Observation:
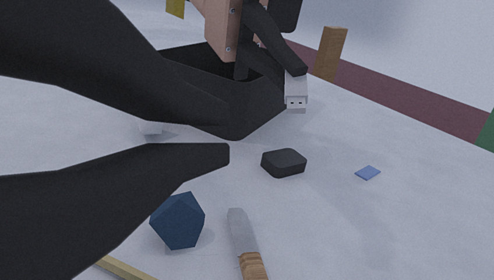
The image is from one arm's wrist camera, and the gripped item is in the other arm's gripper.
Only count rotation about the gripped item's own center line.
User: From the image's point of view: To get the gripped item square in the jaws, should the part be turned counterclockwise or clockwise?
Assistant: clockwise
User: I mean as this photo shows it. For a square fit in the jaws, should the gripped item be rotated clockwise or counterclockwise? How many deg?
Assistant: 12 deg clockwise
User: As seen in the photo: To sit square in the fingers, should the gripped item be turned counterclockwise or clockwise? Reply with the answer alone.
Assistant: clockwise
